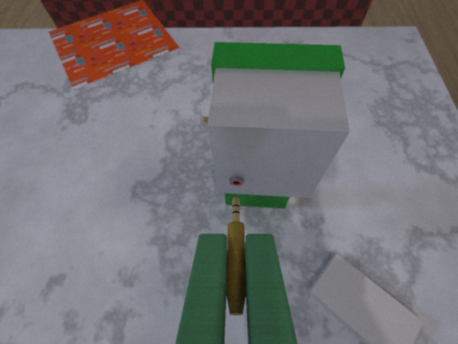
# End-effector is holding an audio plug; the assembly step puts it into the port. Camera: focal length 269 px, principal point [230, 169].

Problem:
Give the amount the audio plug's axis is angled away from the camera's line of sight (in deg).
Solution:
59.7
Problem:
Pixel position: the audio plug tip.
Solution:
[235, 198]
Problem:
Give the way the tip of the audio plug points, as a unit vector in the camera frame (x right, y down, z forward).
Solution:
[0.01, -0.80, 0.59]
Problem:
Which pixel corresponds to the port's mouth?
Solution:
[236, 182]
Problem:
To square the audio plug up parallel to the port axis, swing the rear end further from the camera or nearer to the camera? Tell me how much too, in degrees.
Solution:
7.7 deg further
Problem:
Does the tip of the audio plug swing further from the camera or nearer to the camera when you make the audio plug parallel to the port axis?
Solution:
Nearer
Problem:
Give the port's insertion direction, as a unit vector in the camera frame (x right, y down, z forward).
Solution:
[0.07, -0.87, 0.48]
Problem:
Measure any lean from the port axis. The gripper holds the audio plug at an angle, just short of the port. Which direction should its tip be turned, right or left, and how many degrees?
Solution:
Right, 3.5 degrees
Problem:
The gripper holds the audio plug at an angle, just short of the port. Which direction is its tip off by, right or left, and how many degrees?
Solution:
Left, 3.5 degrees
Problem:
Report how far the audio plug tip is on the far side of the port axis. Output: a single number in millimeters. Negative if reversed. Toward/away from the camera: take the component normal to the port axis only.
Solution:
-5
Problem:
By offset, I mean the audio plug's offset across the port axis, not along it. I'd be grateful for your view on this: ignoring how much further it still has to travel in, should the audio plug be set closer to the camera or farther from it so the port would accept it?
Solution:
farther
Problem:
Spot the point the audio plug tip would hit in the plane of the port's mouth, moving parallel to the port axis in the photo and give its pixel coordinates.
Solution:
[237, 178]
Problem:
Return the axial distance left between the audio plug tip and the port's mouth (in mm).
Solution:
11
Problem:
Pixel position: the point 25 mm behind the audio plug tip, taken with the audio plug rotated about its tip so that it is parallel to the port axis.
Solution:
[232, 250]
